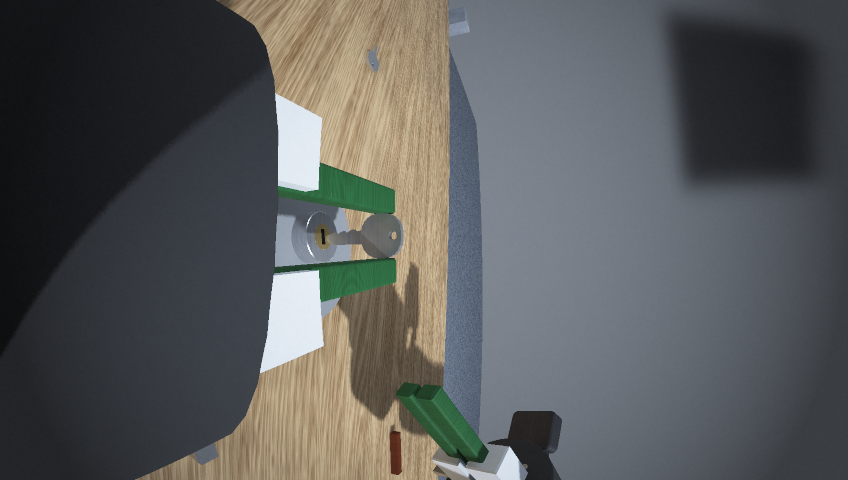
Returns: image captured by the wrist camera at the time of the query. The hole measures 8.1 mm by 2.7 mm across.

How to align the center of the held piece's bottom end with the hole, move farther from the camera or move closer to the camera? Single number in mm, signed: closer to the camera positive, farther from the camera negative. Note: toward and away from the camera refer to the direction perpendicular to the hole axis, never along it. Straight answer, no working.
+1
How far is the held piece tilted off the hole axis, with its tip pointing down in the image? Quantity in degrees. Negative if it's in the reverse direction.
-4
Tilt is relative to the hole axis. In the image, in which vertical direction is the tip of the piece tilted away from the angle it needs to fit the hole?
Up
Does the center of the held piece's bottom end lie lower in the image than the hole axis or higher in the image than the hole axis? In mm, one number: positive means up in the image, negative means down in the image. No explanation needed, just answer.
-1
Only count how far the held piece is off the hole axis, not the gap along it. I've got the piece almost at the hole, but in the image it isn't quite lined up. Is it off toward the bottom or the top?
bottom
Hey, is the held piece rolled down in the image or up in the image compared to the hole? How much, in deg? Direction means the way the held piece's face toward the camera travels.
3 degrees up
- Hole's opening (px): (323, 236)
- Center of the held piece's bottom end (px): (327, 237)
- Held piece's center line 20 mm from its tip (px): (361, 236)
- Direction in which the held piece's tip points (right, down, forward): [-0.94, 0.03, 0.33]
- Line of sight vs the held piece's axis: 53 degrees
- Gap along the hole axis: 2 mm
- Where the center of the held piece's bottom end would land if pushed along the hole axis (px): (324, 238)
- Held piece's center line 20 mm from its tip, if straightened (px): (360, 233)
